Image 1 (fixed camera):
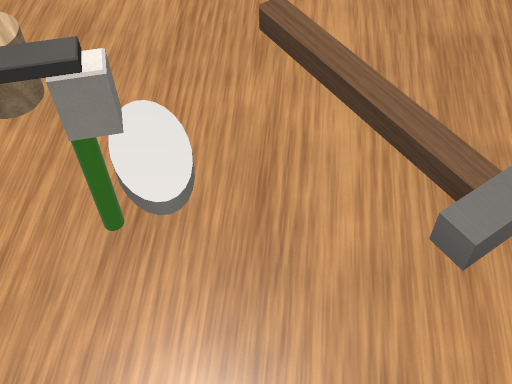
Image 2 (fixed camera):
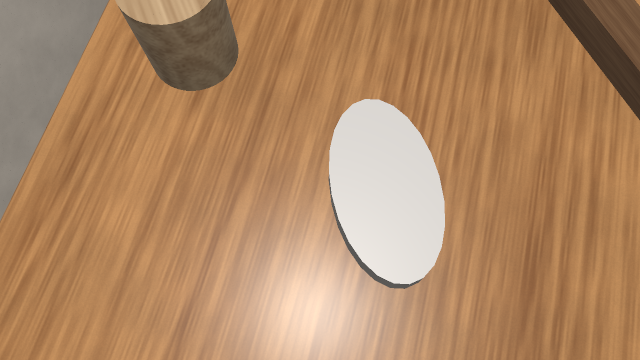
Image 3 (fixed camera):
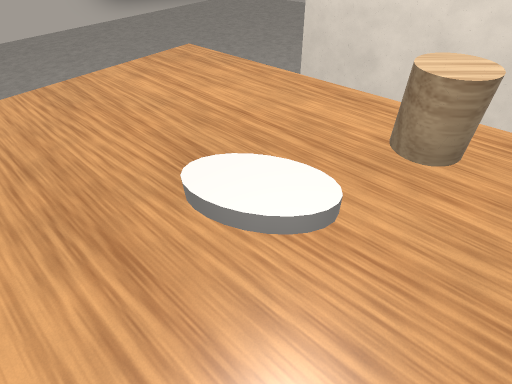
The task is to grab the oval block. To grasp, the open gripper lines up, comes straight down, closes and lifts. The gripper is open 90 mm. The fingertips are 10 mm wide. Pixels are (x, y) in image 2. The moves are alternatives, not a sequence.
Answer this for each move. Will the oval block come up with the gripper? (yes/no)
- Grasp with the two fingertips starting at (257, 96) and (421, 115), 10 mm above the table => no
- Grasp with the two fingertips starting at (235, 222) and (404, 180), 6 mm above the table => no
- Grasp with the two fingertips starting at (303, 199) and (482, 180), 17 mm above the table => no
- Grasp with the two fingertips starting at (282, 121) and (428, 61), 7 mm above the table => no
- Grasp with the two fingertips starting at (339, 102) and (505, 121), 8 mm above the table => no
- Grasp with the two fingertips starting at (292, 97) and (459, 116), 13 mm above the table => no
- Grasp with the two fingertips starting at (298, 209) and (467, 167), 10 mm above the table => yes
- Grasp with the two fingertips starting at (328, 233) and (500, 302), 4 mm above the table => no
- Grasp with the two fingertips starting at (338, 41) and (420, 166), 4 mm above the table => no
